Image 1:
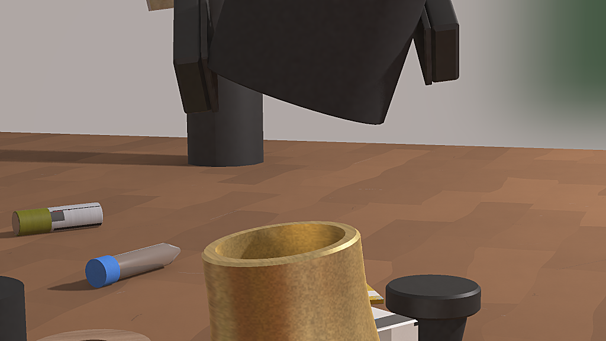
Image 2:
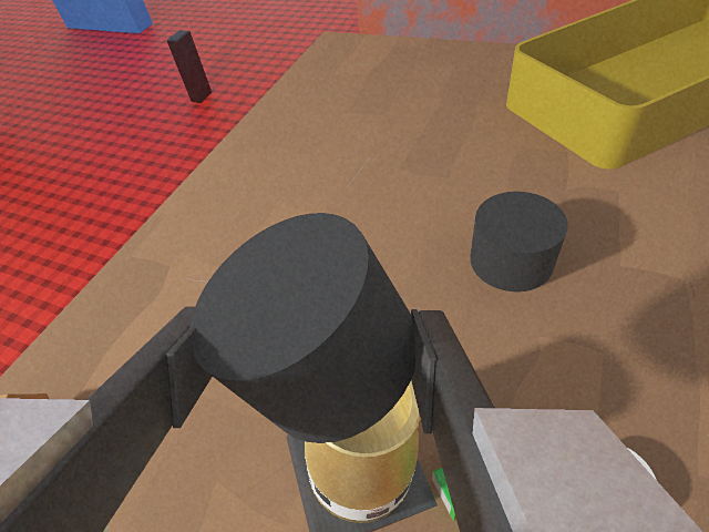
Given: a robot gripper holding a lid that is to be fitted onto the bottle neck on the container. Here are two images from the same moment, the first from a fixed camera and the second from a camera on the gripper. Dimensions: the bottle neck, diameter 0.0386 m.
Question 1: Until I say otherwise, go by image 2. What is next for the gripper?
Swing the lid's back end 25° right, pivoting on its leading end. Shift the lid 0.0078 m right and 0.0066 m away from the camera. Then slide it straight on.
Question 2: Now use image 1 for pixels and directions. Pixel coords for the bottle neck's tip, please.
(280, 240)
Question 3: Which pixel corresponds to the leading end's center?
(294, 93)
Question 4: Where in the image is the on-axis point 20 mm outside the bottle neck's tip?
(269, 159)
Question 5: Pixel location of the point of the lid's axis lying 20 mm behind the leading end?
(320, 13)
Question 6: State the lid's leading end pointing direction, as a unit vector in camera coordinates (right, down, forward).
[-0.31, 0.93, 0.17]
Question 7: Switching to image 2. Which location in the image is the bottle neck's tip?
(363, 396)
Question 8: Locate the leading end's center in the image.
(337, 358)
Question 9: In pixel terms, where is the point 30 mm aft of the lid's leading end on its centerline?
(278, 291)
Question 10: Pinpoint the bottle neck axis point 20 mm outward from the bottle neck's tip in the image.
(365, 365)
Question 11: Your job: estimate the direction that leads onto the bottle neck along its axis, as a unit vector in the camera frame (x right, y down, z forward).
[0.01, 0.68, 0.74]
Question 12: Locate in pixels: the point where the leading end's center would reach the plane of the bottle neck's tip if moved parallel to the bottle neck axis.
(339, 415)
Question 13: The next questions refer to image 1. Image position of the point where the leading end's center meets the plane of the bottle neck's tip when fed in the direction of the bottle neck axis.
(311, 230)
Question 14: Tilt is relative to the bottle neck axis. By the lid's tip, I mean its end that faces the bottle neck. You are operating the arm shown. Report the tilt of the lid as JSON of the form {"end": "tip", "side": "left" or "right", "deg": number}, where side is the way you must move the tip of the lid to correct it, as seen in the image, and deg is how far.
{"end": "tip", "side": "right", "deg": 25}
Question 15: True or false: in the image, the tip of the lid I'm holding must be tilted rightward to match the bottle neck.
True
